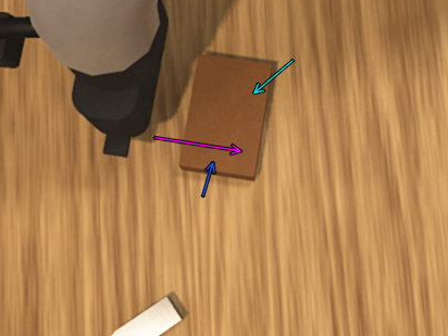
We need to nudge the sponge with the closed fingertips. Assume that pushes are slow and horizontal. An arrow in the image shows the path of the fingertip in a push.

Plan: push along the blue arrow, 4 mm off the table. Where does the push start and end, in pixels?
From [203, 196] to [212, 163]

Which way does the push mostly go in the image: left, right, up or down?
up

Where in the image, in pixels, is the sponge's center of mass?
[226, 117]

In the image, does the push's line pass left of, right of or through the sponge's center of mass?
Through it

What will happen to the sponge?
It slides along with almost no turn.
